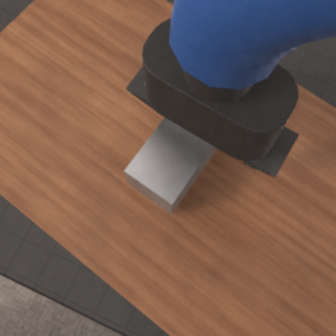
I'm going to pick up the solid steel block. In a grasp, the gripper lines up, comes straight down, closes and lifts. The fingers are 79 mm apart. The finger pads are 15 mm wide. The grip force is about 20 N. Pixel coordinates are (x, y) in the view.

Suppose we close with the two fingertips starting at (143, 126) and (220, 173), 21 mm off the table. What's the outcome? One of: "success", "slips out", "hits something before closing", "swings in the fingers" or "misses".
success
